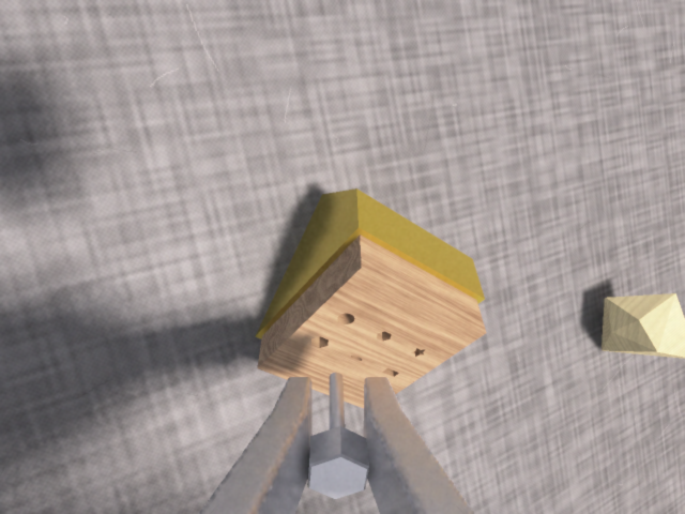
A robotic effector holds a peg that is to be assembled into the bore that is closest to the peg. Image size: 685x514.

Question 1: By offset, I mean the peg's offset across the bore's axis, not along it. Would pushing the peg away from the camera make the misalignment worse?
Yes
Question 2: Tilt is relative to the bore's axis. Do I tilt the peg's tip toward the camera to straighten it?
Yes.
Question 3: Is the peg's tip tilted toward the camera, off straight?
No.
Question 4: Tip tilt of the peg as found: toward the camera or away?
As found, the tip is tilted 15° away from the camera.
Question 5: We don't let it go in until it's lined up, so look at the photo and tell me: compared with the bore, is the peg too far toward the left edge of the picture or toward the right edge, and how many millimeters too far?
Toward the left edge, 3.1 mm
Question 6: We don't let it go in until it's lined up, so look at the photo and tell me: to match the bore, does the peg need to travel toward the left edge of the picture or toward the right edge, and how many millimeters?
Toward the right edge, 3.1 mm
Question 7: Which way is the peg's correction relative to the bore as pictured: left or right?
Right
